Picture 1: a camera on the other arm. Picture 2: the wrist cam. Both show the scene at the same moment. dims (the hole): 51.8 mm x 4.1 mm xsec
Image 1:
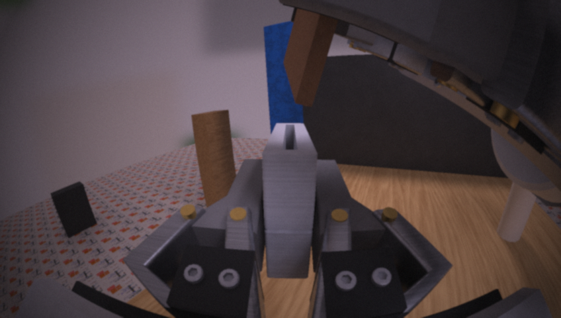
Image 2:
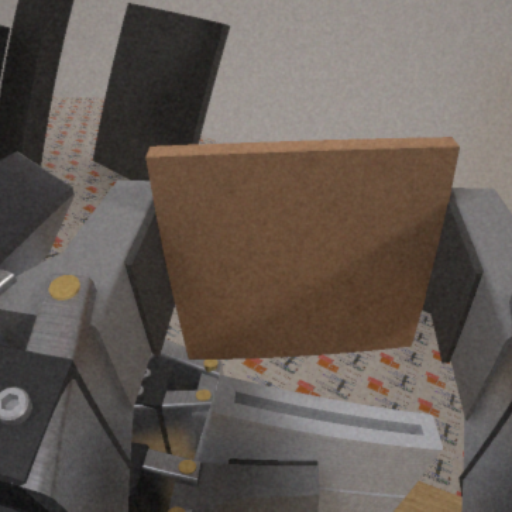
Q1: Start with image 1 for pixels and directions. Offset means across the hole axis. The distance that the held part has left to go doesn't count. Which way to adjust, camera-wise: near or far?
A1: Far.
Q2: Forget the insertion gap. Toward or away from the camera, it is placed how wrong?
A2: Too much toward the camera
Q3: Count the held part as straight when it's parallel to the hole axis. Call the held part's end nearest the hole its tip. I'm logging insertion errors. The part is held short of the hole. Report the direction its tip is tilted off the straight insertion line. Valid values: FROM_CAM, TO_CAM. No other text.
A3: FROM_CAM
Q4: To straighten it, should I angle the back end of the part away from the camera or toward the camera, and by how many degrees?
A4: Away from the camera, 16 degrees
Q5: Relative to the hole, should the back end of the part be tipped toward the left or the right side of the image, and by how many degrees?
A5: Toward the left side, 14 degrees
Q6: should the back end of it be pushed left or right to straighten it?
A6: left
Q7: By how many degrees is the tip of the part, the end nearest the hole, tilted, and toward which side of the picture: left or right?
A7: 14° to the left
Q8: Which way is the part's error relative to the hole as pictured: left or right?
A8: Right
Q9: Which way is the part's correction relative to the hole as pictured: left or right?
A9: Left
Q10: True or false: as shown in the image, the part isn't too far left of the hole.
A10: True
